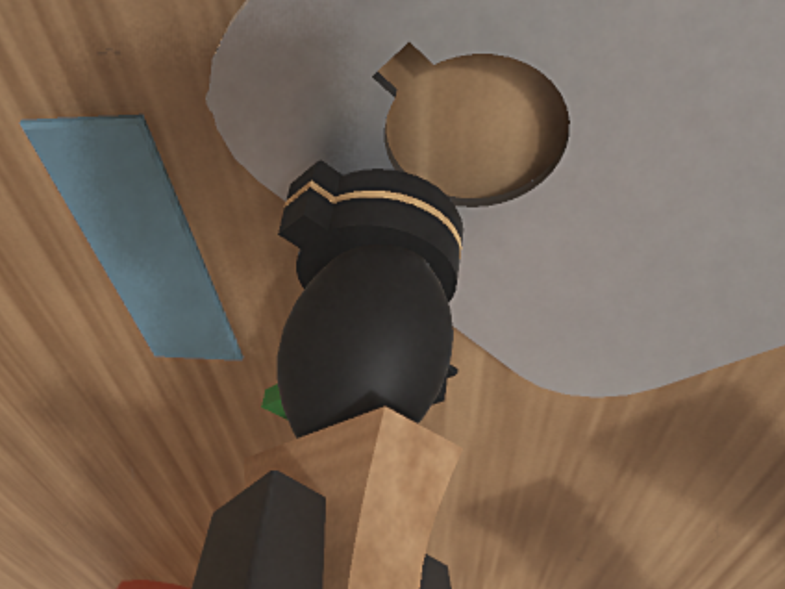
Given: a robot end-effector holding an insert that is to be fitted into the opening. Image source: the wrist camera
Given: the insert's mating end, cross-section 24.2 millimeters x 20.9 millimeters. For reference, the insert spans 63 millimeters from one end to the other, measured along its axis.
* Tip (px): [384, 223]
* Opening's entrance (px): [474, 138]
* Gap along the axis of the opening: 2.2 mm

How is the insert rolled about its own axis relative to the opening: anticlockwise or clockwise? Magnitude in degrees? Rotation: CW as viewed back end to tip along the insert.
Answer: 1° anticlockwise
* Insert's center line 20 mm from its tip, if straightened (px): [362, 343]
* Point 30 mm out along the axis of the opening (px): [450, 340]

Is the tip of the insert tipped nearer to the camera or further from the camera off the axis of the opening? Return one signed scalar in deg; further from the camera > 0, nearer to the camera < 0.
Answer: -5
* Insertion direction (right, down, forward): [0.19, -0.86, 0.46]
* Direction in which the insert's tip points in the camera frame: [0.19, -0.91, 0.38]

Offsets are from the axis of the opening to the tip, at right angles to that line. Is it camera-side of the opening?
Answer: No.

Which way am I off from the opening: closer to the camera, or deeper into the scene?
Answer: Deeper into the scene.

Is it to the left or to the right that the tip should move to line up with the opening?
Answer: Right
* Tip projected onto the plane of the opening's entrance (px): [387, 211]
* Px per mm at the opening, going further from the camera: 7.2
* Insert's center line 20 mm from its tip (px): [362, 351]

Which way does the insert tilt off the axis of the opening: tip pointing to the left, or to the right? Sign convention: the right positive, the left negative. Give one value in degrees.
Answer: 0
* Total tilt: 5°
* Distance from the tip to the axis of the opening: 16.0 mm
